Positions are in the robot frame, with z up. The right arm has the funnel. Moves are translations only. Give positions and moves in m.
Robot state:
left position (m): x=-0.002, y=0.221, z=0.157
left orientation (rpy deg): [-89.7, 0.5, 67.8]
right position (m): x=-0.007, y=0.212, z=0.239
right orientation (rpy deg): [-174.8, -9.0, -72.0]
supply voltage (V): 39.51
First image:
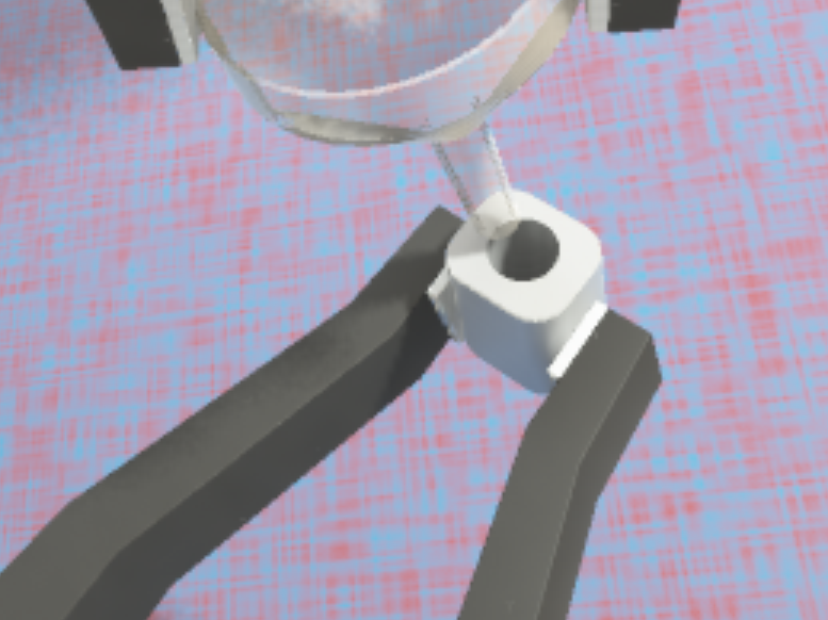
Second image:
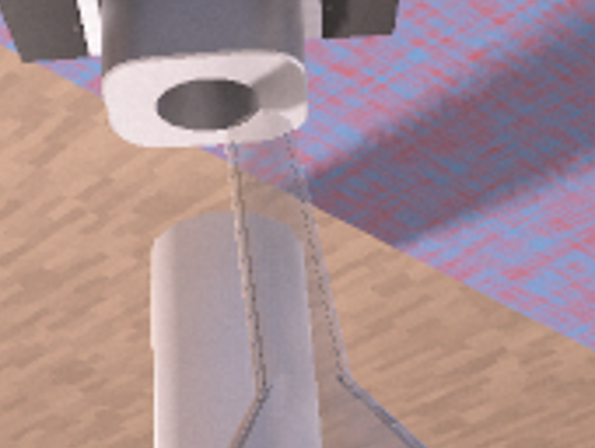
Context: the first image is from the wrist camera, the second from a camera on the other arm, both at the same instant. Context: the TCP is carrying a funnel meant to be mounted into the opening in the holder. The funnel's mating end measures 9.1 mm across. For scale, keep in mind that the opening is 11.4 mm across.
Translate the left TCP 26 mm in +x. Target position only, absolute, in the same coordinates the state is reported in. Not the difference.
x=0.024, y=0.221, z=0.157
